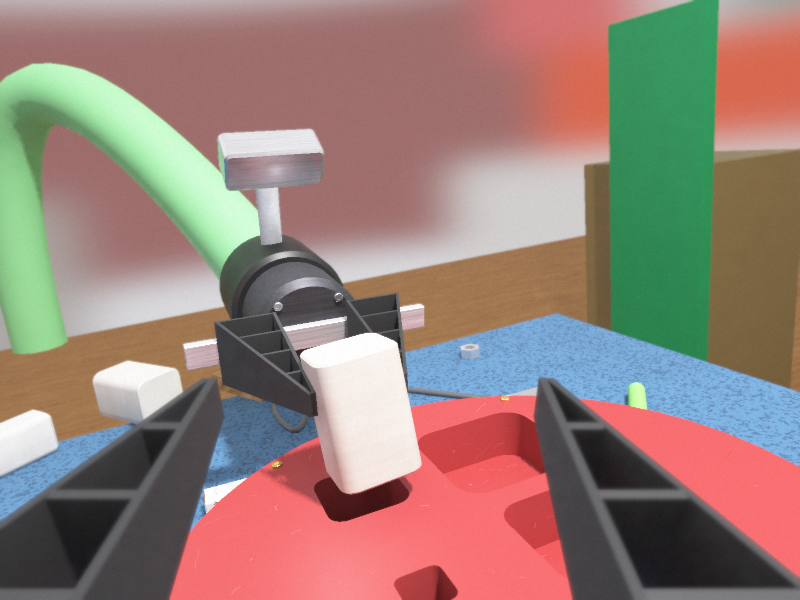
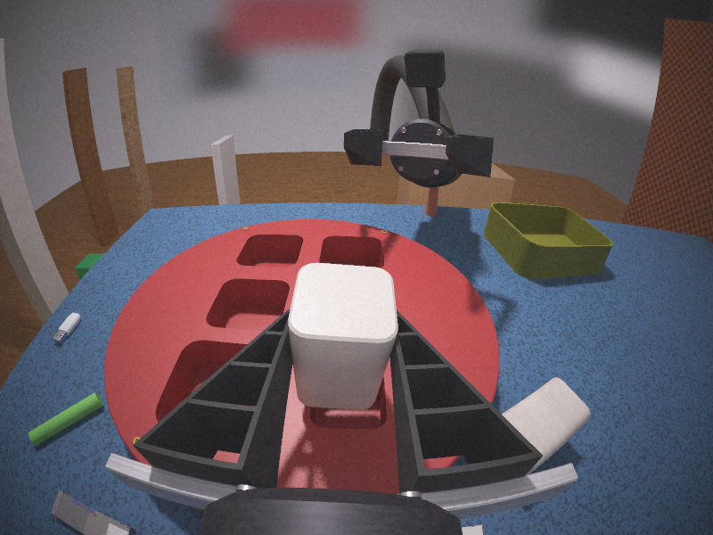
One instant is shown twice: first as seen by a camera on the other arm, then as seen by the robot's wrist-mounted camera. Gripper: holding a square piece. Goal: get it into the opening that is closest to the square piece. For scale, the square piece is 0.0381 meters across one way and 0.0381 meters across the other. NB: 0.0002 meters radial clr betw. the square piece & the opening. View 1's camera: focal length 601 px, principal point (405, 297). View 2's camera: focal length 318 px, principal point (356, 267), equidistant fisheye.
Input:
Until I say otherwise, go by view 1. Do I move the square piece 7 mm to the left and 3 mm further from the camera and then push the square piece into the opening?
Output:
Not yet. Tilt the square piece's top 5 deg to the right and 6 deg nearer to the camera, pivoting on its tip. Then make that move, and slide it straight in.
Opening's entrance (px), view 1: (360, 490)
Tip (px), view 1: (373, 468)
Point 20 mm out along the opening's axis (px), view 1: (355, 452)
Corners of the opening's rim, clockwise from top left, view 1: (310, 483), (384, 460), (414, 498), (332, 526)
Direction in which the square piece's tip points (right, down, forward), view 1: [0.19, 0.97, 0.17]
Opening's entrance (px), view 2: (348, 396)
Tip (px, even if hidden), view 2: (337, 375)
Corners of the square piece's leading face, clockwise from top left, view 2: (305, 343), (372, 348), (373, 409), (297, 404)
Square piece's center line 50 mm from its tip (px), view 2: (343, 311)
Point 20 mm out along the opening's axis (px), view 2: (349, 374)
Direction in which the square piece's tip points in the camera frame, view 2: [-0.09, 0.75, 0.65]
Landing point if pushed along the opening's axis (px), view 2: (337, 388)
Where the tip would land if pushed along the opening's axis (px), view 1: (376, 491)

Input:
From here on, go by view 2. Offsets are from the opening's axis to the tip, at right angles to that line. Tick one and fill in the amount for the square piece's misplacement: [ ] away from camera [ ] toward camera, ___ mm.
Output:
Away from camera, 5 mm

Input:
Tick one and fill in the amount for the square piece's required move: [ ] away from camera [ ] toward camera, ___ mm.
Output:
Toward camera, 5 mm

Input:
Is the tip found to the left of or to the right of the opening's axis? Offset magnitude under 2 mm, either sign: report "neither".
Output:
Left

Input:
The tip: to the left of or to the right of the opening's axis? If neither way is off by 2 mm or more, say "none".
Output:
Left
